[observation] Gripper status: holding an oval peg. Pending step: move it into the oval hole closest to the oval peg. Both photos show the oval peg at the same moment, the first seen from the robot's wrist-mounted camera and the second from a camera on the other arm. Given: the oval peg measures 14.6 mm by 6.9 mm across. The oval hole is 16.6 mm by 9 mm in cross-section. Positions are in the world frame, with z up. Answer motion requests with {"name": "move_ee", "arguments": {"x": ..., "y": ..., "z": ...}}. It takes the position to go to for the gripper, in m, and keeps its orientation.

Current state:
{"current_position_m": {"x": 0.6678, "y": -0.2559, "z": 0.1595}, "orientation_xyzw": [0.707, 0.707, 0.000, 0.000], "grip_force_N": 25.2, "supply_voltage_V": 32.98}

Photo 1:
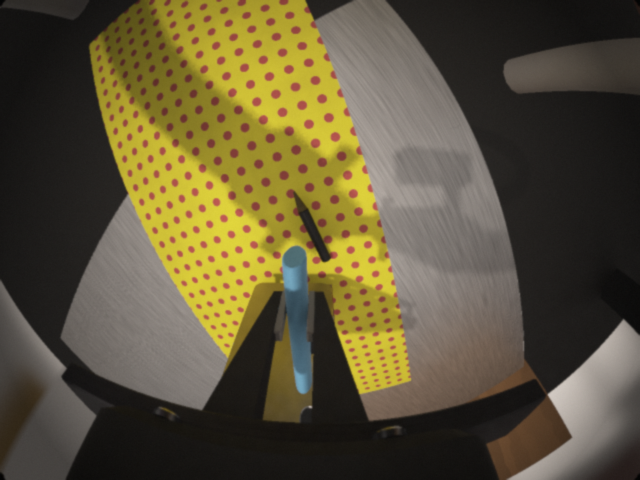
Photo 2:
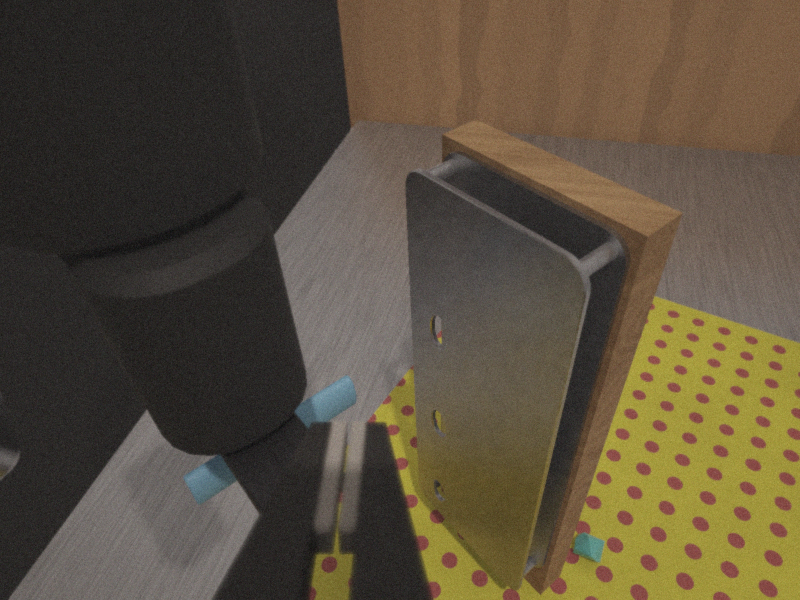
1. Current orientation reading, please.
[0.707, 0.707, 0.000, 0.000]
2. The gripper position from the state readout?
{"x": 0.6678, "y": -0.2559, "z": 0.1595}
